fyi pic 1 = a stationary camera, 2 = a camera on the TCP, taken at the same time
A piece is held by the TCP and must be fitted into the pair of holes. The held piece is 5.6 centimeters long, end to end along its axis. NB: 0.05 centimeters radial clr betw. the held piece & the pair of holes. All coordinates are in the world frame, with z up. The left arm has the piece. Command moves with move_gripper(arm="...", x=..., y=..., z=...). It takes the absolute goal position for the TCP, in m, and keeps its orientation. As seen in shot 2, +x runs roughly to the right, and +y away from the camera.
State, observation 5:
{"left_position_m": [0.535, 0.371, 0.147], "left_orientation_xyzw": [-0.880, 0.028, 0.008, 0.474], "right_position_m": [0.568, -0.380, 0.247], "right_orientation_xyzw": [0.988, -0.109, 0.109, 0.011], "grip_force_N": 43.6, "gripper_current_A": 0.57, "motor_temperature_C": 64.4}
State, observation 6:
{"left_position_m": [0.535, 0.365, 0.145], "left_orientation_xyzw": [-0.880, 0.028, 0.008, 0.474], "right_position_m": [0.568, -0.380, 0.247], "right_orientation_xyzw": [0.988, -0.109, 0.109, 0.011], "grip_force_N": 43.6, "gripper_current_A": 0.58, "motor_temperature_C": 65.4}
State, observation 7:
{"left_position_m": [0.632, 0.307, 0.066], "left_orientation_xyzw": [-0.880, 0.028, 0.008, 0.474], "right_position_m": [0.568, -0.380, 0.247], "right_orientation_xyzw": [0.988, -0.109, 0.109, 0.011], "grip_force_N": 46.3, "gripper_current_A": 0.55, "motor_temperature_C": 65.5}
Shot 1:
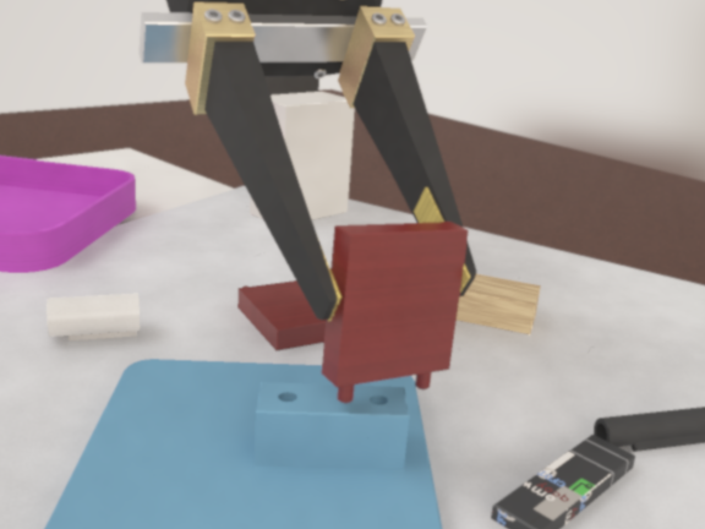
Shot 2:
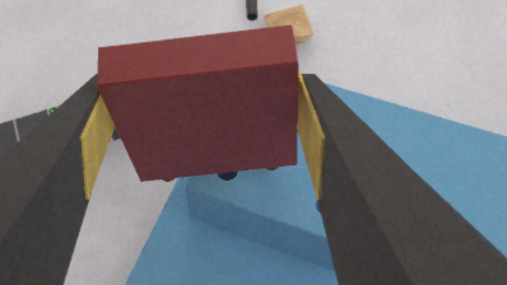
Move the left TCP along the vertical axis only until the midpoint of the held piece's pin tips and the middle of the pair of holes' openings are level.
move_gripper(arm="left", x=0.632, y=0.307, z=0.064)
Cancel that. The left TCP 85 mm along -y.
move_gripper(arm="left", x=0.632, y=0.222, z=0.066)
